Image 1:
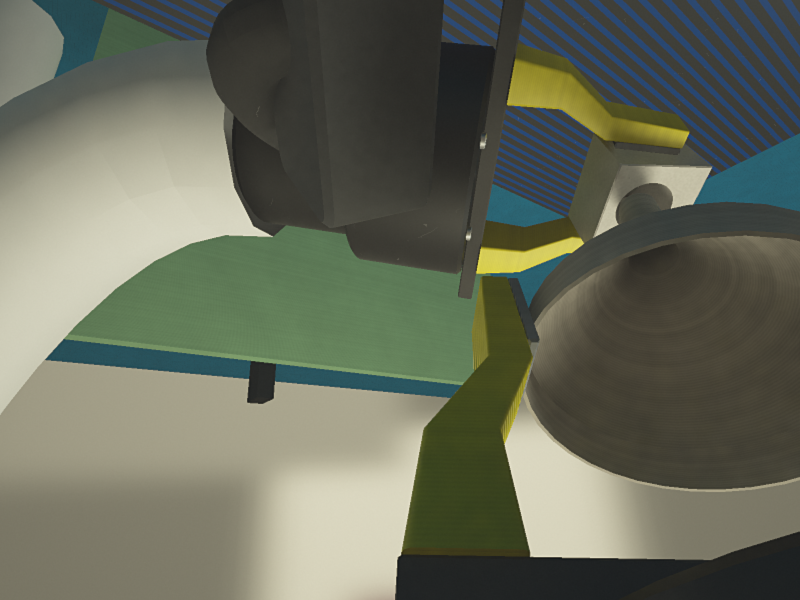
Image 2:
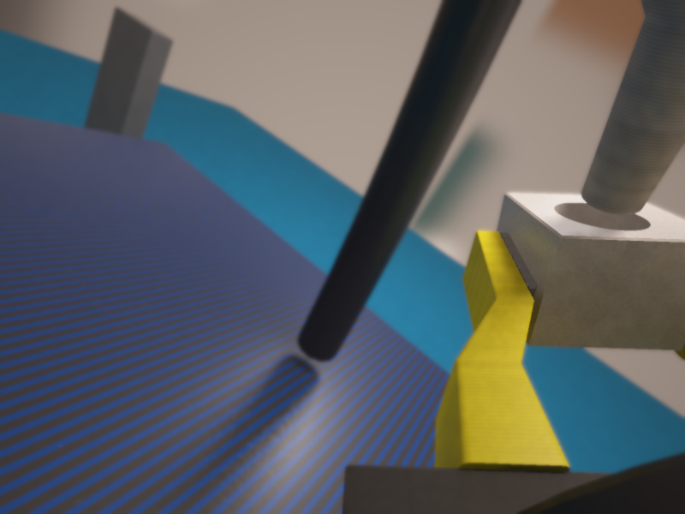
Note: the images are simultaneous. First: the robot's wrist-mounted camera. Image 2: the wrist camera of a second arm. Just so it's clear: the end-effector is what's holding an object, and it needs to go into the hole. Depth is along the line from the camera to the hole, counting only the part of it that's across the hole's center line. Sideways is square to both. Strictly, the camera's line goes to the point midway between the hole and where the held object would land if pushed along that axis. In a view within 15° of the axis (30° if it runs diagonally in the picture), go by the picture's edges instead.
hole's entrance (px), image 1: (643, 208)
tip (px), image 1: (637, 209)
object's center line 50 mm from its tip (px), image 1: (668, 302)
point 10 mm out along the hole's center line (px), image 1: (657, 224)
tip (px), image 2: (611, 198)
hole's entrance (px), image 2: (600, 215)
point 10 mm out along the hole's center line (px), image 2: (616, 167)
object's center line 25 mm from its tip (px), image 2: (681, 55)
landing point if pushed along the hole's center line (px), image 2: (602, 223)
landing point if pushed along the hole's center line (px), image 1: (631, 201)
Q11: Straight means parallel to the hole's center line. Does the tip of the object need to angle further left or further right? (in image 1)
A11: Further left
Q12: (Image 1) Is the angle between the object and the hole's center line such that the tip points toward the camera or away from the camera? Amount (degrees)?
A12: away, 15°
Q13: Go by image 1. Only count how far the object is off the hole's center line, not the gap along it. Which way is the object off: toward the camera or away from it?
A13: Toward the camera, 5.2 mm.
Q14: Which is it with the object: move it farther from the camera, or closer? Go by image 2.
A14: Move it farther from the camera, 5.4 mm.
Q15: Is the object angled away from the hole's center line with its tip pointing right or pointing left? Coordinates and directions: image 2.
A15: left
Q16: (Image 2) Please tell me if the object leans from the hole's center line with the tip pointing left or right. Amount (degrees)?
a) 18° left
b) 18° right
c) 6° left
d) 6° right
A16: c
